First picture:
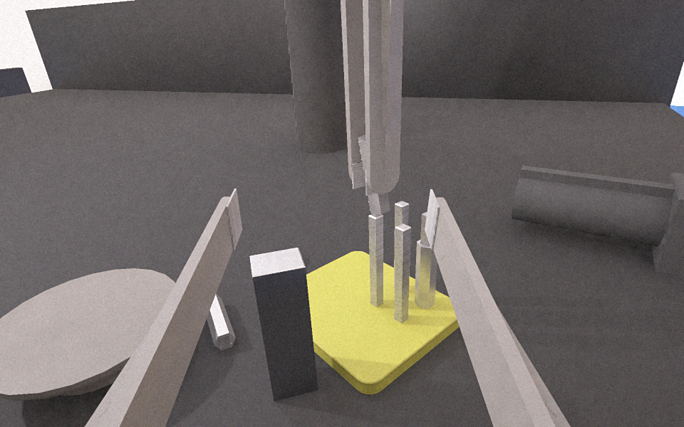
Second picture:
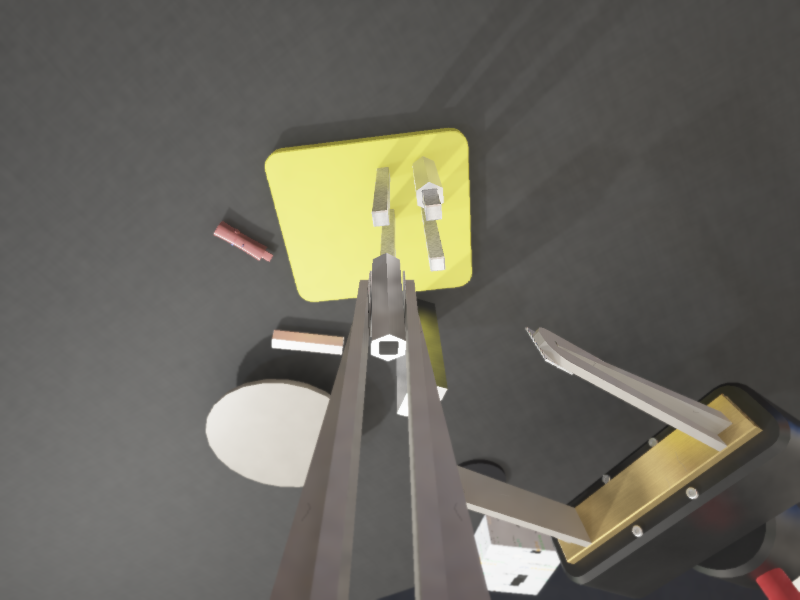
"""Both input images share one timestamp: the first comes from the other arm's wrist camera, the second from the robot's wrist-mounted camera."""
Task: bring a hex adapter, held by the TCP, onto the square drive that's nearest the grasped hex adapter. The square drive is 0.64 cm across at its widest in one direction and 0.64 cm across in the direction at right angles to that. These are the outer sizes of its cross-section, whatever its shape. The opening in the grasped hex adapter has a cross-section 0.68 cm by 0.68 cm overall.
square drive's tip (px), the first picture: [375, 214]
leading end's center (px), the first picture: [379, 209]
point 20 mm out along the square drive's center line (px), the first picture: [375, 183]
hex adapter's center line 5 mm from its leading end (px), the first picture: [378, 201]
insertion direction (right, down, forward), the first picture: [0.05, 0.90, 0.43]
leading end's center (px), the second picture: [385, 265]
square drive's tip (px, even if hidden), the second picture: [387, 269]
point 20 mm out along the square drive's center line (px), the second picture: [387, 294]
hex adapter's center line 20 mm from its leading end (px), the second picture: [386, 297]
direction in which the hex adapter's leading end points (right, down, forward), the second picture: [-0.04, -0.66, 0.75]
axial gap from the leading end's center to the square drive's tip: 2 mm
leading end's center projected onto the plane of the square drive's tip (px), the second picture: [386, 262]
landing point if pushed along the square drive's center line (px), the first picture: [379, 212]

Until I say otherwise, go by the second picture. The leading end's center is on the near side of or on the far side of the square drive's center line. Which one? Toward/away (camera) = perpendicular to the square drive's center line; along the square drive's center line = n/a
near side

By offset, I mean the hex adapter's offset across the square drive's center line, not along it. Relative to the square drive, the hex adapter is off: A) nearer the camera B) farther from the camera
A

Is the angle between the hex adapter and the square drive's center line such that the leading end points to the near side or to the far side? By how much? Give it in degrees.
10 deg to the near side

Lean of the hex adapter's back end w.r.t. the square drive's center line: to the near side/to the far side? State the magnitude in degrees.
10 deg to the far side

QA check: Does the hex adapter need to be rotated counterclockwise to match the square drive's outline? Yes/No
Yes

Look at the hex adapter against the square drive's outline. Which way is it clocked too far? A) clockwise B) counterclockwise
A

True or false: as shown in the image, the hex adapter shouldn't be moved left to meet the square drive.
True

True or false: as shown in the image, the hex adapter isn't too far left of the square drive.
False

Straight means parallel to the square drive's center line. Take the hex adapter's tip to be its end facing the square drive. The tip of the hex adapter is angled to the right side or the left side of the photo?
It is angled to the left side.
